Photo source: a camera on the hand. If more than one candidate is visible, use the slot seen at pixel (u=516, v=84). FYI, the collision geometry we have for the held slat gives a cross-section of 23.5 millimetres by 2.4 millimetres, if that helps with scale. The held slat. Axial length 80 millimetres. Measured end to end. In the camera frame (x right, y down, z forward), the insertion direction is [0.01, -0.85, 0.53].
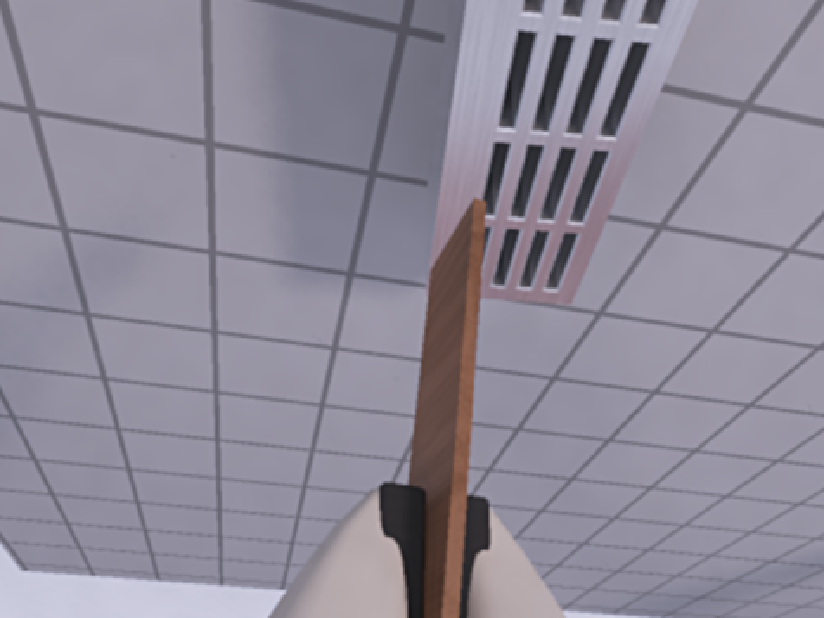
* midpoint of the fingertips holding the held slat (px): (426, 501)
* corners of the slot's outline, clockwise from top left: (518, 32), (536, 34), (514, 130), (498, 128)
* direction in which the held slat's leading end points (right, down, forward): [0.09, -0.87, 0.48]
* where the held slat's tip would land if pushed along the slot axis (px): (454, 89)
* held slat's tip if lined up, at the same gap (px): (528, 232)
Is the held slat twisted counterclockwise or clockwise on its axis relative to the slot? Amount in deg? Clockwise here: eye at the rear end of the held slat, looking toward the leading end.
14.5° clockwise
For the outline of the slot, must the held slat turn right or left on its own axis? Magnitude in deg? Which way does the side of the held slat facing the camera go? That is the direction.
14.5° left
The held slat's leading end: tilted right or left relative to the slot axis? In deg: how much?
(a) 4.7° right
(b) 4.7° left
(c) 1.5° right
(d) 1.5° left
a
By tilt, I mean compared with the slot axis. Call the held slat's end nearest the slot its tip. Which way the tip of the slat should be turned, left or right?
It should be turned to the left.
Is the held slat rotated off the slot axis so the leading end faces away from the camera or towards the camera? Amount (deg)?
2.8° towards
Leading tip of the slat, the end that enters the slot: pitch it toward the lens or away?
Away
